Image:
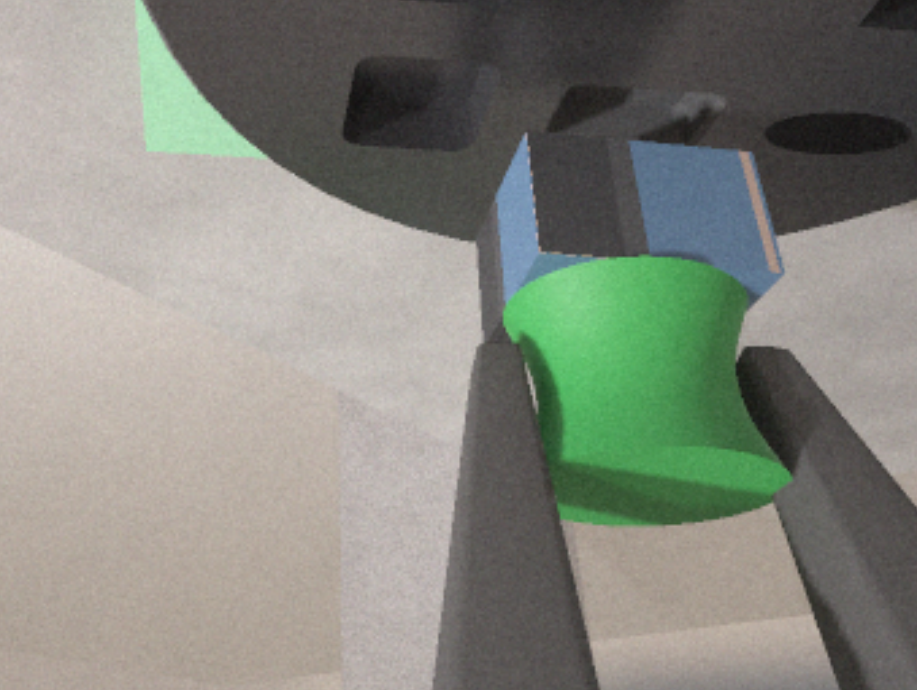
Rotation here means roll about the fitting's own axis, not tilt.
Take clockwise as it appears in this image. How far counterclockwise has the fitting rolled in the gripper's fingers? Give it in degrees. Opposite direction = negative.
-4
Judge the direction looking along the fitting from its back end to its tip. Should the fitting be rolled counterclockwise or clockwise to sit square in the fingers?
Counterclockwise
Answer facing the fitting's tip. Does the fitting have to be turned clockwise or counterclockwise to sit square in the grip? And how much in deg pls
4° clockwise
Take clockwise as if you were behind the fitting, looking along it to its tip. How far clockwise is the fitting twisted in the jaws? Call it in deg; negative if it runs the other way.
4
